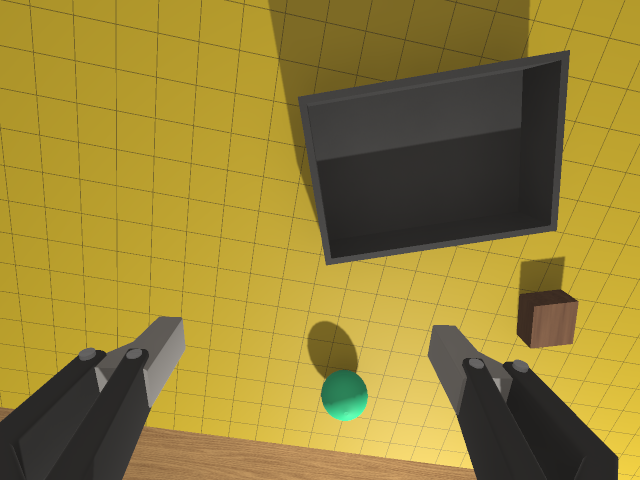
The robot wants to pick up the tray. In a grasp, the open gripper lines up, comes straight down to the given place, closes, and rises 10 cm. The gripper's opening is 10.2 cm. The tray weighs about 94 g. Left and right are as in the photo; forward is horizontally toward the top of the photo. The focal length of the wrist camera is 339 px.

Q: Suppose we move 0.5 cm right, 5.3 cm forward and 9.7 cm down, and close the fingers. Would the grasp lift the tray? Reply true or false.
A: true

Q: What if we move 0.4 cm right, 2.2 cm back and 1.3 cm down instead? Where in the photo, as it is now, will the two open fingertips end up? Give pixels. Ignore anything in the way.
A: [209, 356] and [424, 362]

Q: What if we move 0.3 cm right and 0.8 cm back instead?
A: [193, 349] and [434, 356]

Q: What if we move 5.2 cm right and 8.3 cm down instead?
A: [312, 257] and [469, 263]

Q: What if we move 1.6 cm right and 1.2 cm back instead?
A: [224, 357] and [463, 364]

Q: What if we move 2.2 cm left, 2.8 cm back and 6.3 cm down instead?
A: [191, 312] and [357, 317]

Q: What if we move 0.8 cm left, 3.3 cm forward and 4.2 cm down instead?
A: [190, 226] and [395, 233]

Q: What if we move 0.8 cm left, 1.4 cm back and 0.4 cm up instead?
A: [165, 369] and [410, 375]
